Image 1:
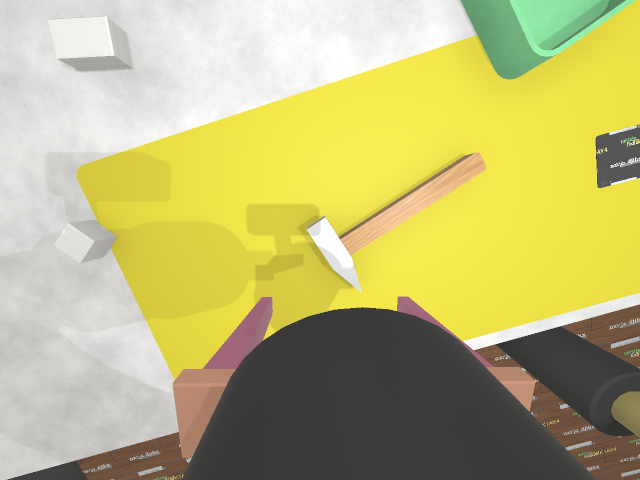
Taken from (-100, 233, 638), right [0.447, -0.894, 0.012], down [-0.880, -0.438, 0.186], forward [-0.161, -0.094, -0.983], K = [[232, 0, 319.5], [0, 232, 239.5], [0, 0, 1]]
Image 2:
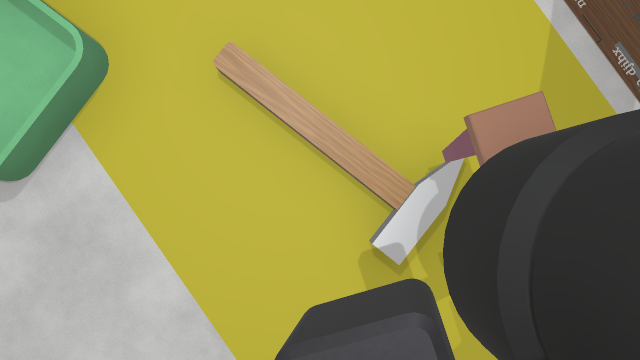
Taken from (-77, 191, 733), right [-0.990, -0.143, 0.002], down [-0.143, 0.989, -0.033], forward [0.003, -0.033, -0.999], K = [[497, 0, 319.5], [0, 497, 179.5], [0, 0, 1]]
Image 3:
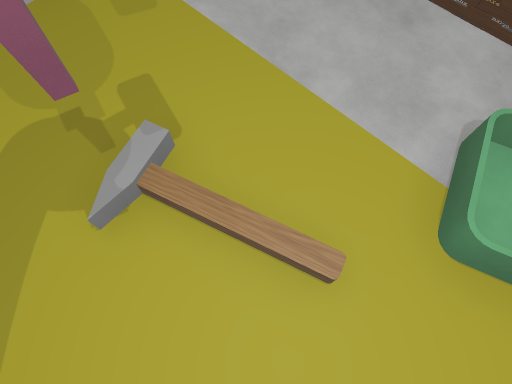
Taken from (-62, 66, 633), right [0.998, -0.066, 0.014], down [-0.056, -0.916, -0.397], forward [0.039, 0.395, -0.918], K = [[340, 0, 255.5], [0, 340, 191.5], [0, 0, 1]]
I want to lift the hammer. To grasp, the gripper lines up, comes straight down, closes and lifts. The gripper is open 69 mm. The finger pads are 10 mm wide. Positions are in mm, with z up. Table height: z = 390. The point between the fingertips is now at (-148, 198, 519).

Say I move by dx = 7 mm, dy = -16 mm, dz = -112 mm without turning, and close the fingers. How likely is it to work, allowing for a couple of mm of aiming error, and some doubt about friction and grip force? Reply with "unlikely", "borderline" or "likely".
likely
